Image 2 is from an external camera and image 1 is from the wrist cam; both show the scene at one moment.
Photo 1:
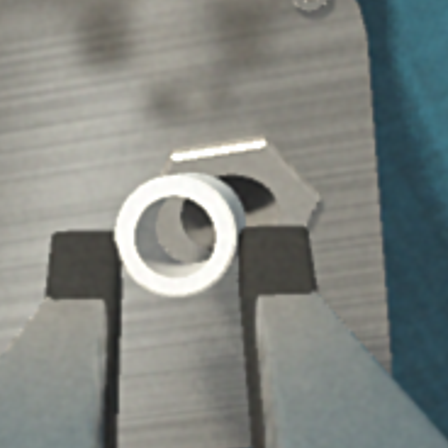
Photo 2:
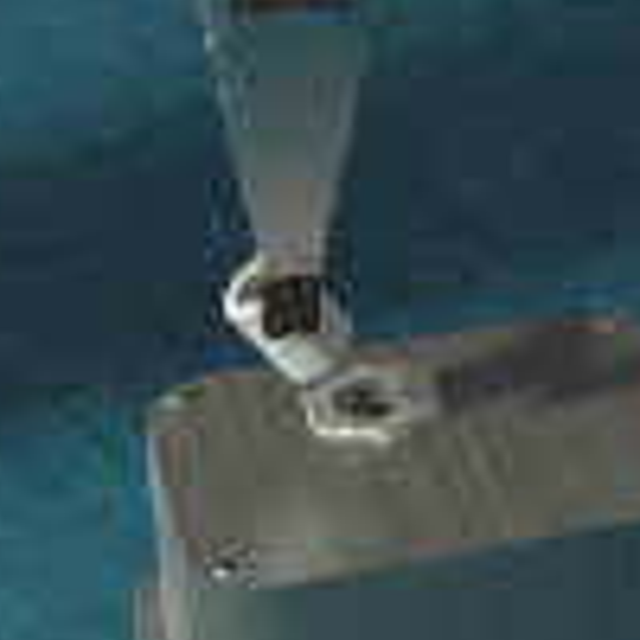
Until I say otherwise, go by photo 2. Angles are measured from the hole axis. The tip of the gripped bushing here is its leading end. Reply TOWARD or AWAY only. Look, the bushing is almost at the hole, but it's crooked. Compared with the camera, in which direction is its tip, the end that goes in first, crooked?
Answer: AWAY

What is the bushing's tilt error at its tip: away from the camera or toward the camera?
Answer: The tip is off by 8.5° away from the camera.

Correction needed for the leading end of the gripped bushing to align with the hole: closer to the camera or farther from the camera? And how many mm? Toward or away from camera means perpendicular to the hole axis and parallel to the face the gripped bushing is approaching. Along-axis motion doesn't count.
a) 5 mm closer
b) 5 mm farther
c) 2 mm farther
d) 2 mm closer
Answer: b

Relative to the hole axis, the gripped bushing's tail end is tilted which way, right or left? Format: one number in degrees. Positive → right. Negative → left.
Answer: -33.0

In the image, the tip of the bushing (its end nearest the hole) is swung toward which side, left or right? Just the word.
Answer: right
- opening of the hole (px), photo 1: (229, 215)
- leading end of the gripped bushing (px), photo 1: (192, 226)
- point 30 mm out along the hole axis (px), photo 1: (245, 392)
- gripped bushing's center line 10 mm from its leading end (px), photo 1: (181, 233)
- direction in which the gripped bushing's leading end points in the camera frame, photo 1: [0.17, -0.08, 0.98]
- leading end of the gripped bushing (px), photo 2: (319, 348)
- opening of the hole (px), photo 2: (372, 398)
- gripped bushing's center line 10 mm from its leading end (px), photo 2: (277, 304)
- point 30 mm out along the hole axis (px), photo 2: (358, 213)
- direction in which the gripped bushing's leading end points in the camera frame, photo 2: [0.56, 0.72, 0.42]
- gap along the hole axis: 12 mm
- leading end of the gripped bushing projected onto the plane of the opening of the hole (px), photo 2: (325, 419)
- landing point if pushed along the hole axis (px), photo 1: (190, 167)
